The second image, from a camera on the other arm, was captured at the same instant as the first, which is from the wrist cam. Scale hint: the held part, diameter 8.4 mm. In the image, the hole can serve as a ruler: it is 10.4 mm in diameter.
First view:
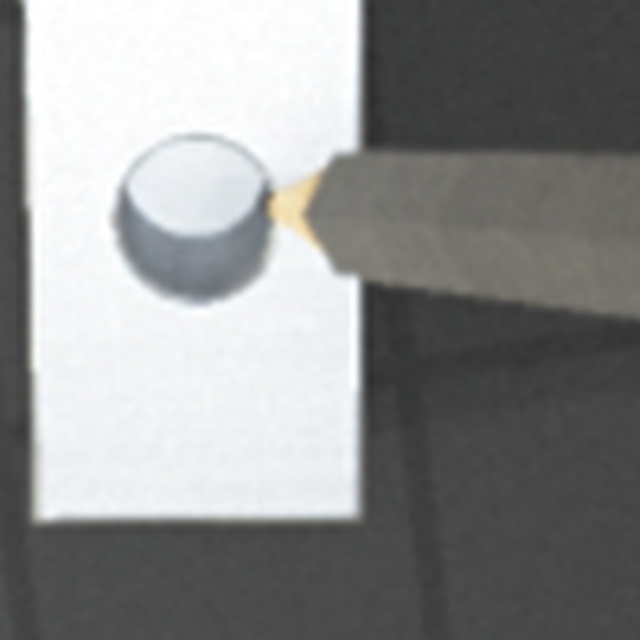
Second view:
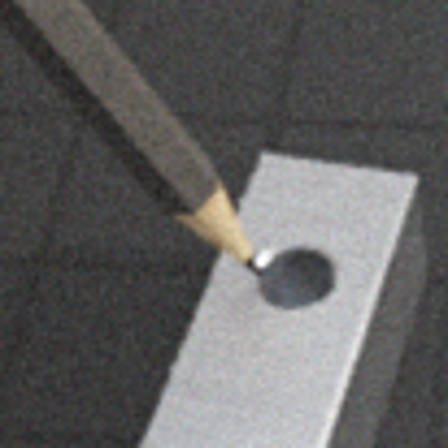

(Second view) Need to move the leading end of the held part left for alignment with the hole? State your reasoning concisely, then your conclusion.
Leading end at (259, 273), hole at (295, 275)
Gap along the axis ≈ 0.3 mm
Pushed straight in, it lands at (260, 275)
Its miss has a component of 35.0 px left
Scale that way ≈ 7.7 px/mm
Offset = 35.0 / 7.7 = 4.5 mm
Answer: No

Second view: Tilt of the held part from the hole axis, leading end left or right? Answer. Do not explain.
Right

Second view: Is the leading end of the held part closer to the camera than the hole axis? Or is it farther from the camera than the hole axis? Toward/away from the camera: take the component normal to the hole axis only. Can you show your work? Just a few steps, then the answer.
Leading end at (259, 273), hole at (295, 275)
Gap along the axis ≈ 0.3 mm
Pushed straight in, it lands at (260, 275)
Its miss has a component of 6.7 px farther from the camera
Scale that way ≈ 5.84 px/mm
Offset = 6.7 / 5.84 = 1.1 mm
Answer: Farther
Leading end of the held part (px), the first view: (266, 205)
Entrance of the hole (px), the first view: (196, 219)
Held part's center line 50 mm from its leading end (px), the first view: (567, 227)
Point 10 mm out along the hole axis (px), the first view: (197, 250)
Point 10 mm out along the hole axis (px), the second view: (286, 225)
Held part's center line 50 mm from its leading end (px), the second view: (62, 36)
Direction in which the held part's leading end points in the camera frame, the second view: [0.38, 0.53, 0.76]
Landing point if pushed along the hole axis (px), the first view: (266, 204)

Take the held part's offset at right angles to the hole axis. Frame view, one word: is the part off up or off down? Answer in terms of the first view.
up

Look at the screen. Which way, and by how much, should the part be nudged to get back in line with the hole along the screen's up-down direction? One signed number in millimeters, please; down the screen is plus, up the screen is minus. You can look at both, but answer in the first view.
+1.3 mm
